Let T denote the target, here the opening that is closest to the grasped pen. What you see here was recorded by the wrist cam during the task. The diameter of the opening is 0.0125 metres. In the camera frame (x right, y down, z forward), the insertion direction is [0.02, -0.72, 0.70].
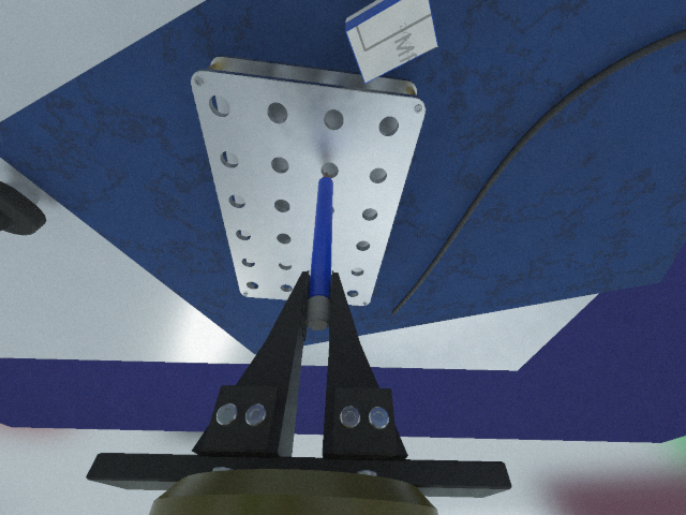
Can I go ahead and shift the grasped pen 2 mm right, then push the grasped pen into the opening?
Yes. It's already straight, so go ahead.
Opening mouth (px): (329, 170)
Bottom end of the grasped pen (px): (326, 172)
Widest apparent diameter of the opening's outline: 18 px
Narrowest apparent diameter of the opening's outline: 16 px
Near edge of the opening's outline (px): (330, 162)
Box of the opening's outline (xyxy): [320, 162, 338, 178]
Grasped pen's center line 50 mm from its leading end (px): (323, 216)
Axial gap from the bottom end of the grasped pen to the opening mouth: 4 mm
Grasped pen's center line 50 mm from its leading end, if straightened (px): (321, 216)
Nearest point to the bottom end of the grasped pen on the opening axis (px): (329, 173)
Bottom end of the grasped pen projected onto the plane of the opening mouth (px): (326, 169)
